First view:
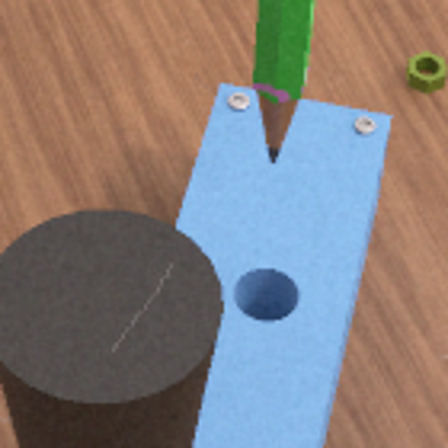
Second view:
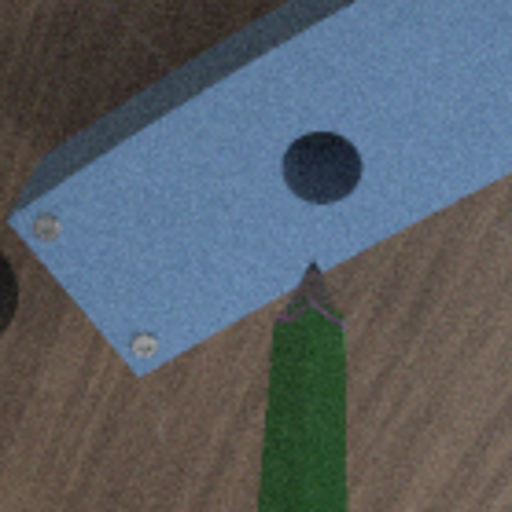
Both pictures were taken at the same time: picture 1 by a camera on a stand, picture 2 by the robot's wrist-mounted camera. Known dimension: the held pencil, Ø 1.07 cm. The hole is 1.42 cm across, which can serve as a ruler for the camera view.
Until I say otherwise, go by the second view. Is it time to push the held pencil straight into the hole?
Yes. It's lined up and straight, so slide it straight in.
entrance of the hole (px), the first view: (266, 294)
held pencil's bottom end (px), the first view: (272, 161)
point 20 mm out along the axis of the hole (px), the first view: (271, 236)
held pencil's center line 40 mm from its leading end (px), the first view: (285, 13)
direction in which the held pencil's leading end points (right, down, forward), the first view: [-0.05, 0.63, 0.78]
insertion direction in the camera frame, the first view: [-0.05, 0.63, 0.78]
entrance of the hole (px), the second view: (321, 168)
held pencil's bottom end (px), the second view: (313, 264)
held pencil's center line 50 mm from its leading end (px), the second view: (306, 444)
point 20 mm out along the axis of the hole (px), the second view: (320, 210)
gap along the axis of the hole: 43.1 mm
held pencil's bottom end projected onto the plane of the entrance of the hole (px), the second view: (317, 163)
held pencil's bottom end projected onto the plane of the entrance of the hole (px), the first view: (261, 294)
